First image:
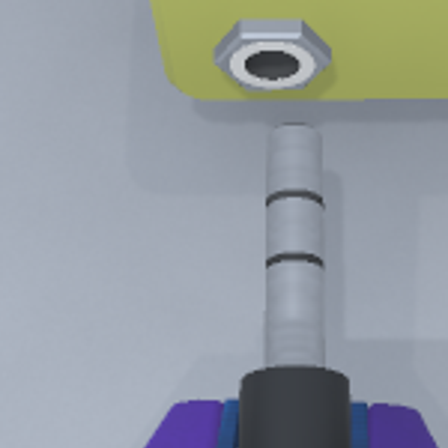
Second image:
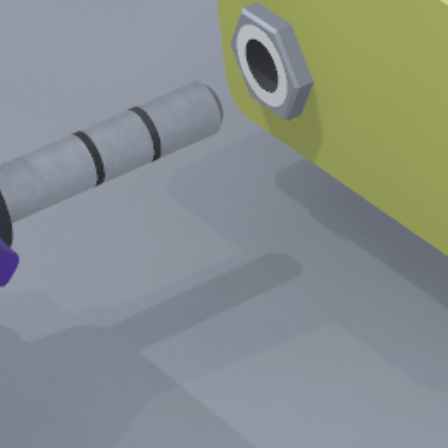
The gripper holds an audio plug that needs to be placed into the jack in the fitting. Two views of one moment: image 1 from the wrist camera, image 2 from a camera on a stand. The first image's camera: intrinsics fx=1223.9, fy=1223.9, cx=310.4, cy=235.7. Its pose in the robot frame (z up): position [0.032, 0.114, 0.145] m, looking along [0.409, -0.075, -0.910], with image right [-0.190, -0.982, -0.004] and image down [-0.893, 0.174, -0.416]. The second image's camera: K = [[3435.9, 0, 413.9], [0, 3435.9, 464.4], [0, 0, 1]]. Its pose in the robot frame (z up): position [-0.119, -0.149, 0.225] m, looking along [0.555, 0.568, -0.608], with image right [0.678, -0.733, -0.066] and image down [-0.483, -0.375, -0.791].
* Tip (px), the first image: (294, 131)
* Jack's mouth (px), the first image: (272, 65)
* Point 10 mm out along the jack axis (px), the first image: (271, 140)
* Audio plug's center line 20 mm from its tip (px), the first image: (294, 293)
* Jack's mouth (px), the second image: (262, 65)
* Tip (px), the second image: (212, 104)
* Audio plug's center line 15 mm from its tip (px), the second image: (100, 153)
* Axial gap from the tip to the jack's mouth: 8.7 mm
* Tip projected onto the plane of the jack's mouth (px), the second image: (275, 77)
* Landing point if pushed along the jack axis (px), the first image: (294, 66)
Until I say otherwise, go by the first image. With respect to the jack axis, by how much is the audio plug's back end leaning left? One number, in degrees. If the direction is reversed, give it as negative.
0
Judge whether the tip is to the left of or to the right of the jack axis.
Right
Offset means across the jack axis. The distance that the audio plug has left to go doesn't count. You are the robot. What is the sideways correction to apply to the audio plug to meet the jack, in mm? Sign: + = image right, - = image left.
-2.6 mm
